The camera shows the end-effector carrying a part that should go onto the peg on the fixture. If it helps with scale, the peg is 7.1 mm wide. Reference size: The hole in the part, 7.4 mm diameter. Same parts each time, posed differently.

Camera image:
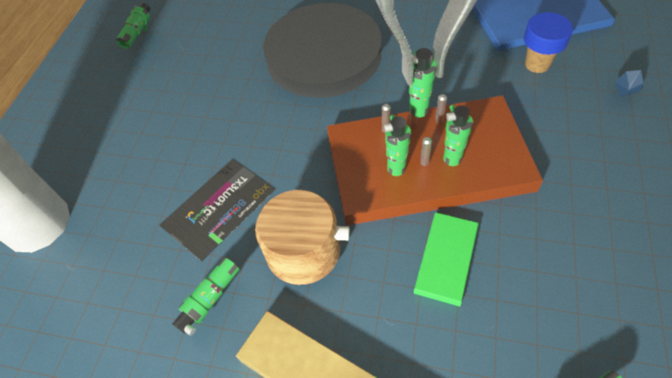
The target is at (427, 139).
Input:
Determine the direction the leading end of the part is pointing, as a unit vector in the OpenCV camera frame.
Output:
[0.07, 0.55, 0.83]
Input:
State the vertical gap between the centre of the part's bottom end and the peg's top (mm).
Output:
5.3

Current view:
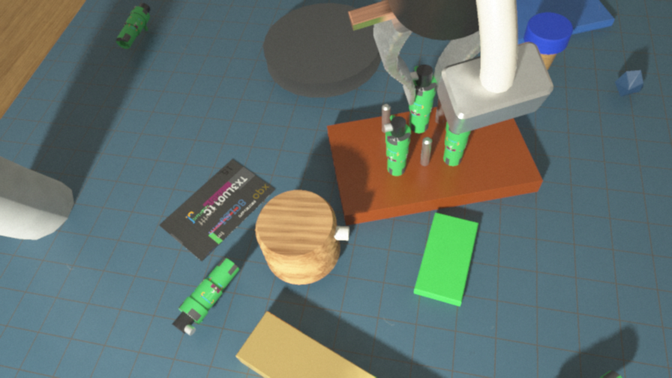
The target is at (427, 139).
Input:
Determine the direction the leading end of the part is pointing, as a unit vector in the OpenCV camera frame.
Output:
[0.07, 0.55, 0.83]
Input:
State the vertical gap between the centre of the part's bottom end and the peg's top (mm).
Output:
3.0

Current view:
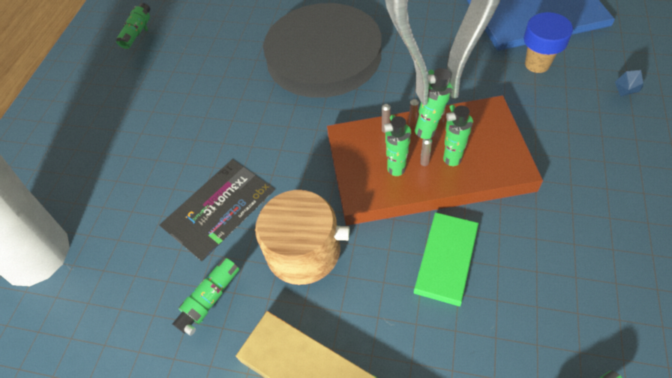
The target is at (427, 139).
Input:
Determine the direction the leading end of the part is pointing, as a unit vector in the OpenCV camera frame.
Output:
[-0.06, 0.57, 0.82]
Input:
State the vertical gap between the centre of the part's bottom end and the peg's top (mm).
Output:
7.5

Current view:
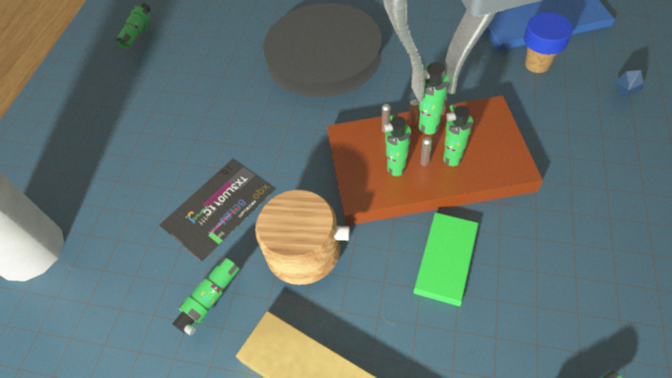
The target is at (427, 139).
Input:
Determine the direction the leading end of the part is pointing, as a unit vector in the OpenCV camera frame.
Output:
[0.07, 0.55, 0.83]
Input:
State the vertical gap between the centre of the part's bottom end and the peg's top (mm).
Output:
15.2

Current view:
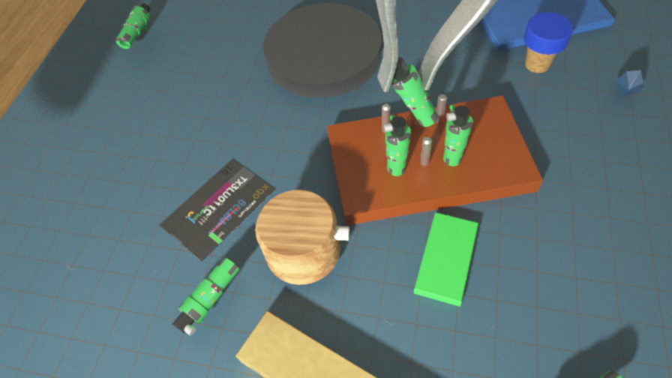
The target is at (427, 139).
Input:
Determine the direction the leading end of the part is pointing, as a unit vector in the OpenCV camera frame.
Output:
[0.50, 0.53, 0.68]
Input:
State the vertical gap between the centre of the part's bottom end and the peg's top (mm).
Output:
21.8

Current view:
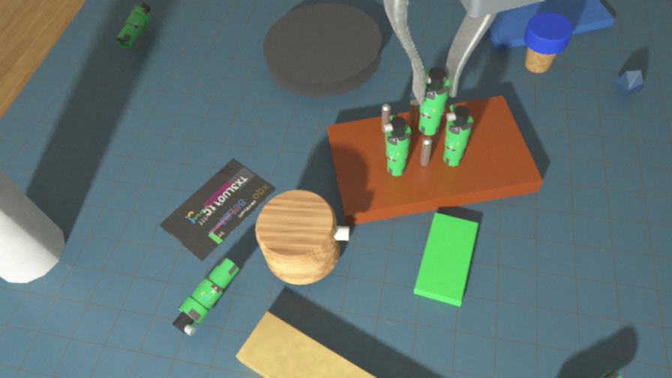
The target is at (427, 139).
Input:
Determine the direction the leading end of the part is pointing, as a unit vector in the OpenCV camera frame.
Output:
[0.06, 0.50, 0.86]
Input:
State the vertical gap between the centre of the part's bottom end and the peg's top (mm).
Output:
11.8

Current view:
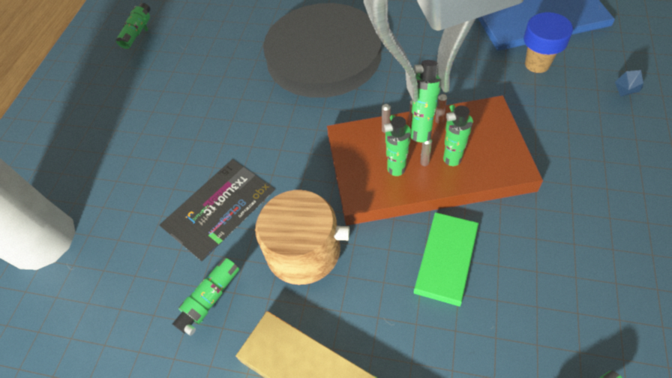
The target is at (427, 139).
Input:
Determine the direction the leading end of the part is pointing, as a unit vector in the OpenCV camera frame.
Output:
[-0.01, 0.81, 0.59]
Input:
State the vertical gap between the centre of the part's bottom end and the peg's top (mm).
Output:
10.0

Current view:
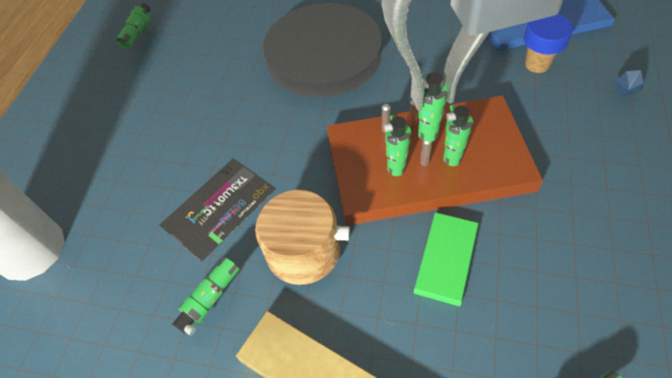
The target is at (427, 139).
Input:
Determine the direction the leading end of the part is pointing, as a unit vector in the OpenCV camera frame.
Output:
[0.08, 0.55, 0.83]
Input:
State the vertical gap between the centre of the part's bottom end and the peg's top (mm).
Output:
5.9
